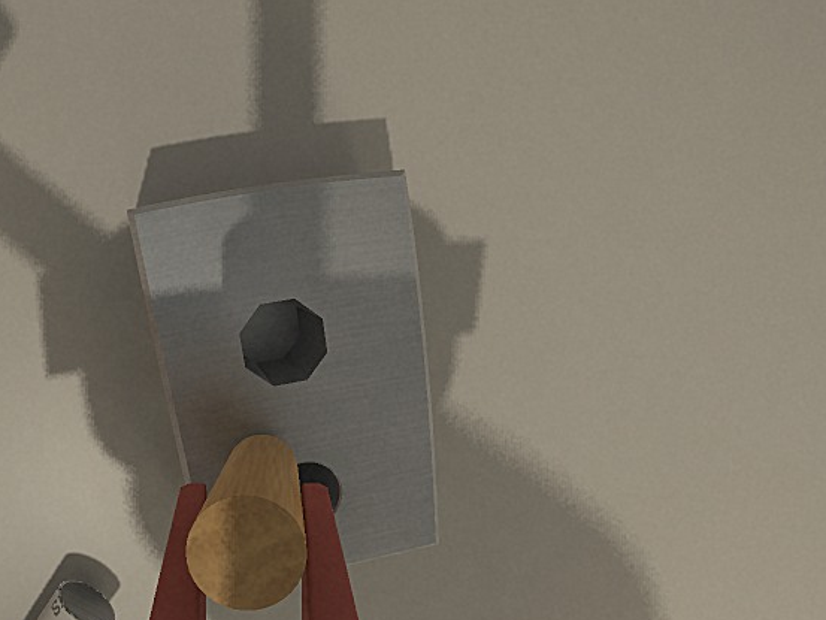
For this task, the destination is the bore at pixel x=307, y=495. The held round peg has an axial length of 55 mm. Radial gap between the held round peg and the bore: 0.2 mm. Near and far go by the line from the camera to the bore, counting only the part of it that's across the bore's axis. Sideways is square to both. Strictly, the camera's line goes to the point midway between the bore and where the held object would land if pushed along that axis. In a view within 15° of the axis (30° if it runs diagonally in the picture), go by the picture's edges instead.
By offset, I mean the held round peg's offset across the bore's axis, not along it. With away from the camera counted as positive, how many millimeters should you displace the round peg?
11 mm
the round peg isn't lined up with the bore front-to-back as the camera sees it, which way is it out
forward, toward the camera
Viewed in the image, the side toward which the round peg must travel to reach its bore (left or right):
Right
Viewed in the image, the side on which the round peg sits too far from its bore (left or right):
Left
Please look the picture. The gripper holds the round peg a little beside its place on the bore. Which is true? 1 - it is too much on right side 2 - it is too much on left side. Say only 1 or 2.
2
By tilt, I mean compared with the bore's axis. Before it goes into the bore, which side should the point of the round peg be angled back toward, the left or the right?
It should be angled back toward the left.
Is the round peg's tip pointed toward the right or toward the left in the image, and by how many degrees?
Toward the right, 5°
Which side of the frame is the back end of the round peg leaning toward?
Left
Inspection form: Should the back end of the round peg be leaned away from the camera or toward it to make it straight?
The back end should be leaned 13° away from the camera.
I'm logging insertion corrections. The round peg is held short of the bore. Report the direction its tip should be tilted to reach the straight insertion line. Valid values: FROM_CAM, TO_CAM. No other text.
TO_CAM
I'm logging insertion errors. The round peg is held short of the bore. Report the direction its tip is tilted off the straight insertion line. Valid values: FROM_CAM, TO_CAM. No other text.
FROM_CAM
